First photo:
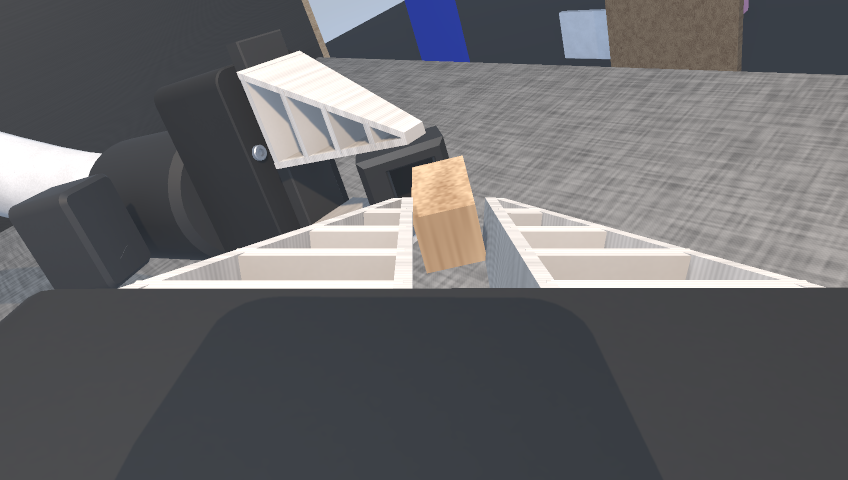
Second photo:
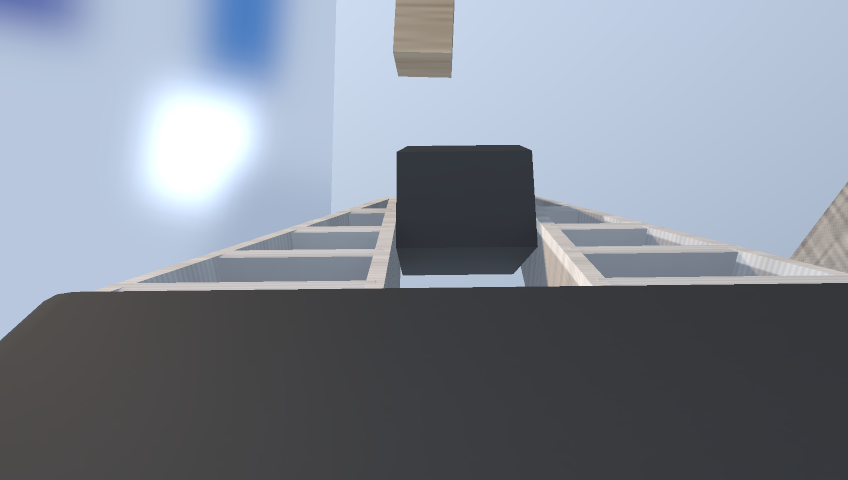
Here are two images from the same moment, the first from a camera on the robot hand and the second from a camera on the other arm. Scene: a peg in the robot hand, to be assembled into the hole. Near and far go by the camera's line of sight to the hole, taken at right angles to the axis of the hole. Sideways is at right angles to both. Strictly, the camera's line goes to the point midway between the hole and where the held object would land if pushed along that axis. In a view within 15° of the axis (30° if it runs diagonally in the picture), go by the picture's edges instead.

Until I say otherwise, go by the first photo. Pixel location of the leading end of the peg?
(442, 185)

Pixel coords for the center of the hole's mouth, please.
(417, 187)

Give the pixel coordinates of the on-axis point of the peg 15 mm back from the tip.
(446, 211)

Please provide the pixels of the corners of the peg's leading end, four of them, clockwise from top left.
(411, 167), (462, 155), (473, 202), (424, 213)

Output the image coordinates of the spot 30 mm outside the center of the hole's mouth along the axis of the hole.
(429, 224)

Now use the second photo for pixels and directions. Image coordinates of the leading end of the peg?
(423, 65)

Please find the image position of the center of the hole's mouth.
(459, 171)

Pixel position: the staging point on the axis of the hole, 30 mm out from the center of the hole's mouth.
(455, 30)

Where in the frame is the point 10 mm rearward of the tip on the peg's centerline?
(425, 20)

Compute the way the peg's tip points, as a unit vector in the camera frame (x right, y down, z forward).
[-0.05, 0.99, -0.13]

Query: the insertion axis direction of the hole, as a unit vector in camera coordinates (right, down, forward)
[0.01, 0.97, -0.23]

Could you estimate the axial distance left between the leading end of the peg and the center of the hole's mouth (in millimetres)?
26

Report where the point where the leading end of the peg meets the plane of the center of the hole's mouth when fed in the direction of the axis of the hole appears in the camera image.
(424, 182)

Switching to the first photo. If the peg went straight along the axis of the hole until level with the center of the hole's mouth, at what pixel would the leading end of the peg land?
(430, 159)

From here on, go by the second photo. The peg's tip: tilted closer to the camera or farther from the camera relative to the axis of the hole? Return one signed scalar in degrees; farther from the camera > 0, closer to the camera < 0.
6

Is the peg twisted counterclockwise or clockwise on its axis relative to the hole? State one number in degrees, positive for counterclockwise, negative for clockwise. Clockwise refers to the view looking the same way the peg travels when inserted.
-2

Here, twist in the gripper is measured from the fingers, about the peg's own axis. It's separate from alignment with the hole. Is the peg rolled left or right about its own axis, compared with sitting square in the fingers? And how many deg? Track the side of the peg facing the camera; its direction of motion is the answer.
14° right

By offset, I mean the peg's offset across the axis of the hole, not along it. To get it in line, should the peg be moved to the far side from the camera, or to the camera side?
To the camera side, 5 mm.

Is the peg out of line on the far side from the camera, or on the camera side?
On the far side from the camera, 5 mm.

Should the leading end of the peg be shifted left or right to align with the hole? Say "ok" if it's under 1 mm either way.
right

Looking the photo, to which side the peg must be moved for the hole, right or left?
Right

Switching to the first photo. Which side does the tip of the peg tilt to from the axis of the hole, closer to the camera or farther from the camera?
closer

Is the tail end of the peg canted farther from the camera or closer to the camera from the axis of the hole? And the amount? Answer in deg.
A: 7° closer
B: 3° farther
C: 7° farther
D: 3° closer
B
